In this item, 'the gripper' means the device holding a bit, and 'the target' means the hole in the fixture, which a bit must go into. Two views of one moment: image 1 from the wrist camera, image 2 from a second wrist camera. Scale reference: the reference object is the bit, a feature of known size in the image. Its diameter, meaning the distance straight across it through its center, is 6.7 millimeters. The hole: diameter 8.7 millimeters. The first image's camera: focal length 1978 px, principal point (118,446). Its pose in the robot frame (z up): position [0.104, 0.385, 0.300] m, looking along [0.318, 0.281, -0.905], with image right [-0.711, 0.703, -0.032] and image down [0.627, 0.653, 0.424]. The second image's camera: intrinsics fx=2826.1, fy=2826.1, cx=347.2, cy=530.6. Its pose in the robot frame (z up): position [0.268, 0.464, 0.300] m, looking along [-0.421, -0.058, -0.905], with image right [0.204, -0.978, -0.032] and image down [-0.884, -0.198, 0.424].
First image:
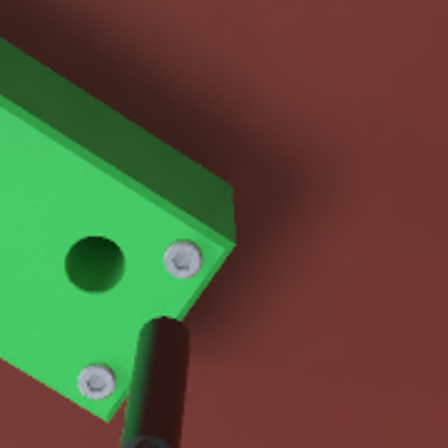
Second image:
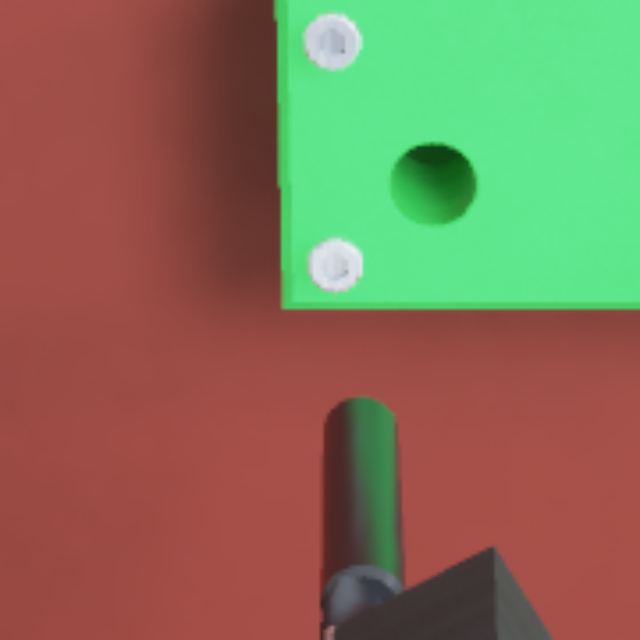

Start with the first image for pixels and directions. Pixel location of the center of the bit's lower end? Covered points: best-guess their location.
(164,339)
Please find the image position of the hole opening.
(95,265)
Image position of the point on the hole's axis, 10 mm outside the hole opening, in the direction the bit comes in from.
(92,289)
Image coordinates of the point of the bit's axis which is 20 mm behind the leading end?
(155,403)
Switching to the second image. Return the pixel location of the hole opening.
(432,185)
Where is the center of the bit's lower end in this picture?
(360,429)
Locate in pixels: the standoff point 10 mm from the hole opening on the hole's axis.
(432,218)
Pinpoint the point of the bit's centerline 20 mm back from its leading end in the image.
(362,519)
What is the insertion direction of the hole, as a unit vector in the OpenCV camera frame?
[0.03, -0.42, 0.91]
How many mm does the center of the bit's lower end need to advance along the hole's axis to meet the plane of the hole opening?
39.8 mm
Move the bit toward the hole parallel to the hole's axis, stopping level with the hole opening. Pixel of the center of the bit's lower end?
(371,275)
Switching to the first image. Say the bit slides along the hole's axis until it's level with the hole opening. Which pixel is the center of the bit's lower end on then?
(167,235)
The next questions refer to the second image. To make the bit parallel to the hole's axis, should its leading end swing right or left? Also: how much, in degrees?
2 degrees right
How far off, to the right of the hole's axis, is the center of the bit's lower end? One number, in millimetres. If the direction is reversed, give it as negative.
-5.8
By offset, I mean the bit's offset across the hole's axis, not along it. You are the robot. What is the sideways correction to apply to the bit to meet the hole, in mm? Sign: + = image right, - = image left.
+5.8 mm
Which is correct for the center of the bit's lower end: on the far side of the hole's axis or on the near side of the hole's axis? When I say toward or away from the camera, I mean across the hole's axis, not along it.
Far side
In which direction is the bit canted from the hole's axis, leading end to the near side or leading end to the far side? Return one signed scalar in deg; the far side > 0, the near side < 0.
1
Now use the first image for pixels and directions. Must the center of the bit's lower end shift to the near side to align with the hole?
No
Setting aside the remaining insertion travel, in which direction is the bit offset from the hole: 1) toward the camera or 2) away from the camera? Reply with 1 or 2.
1
